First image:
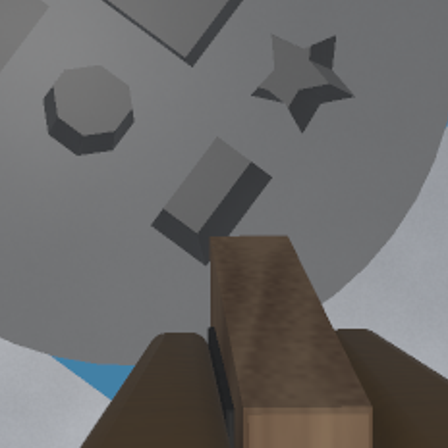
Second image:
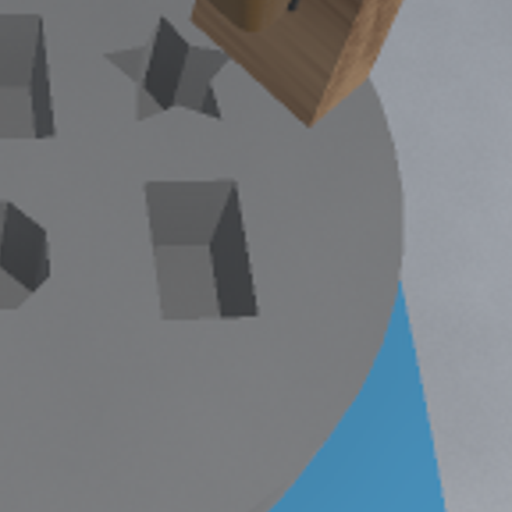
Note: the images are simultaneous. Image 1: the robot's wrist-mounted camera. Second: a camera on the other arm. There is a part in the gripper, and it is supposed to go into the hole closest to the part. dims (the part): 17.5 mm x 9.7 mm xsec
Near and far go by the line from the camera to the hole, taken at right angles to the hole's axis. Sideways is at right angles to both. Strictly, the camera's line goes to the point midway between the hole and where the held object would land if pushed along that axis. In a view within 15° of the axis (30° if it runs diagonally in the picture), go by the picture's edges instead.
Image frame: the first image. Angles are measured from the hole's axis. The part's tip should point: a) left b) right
a
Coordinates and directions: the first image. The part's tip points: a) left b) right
b
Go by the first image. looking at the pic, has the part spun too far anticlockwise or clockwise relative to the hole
anticlockwise
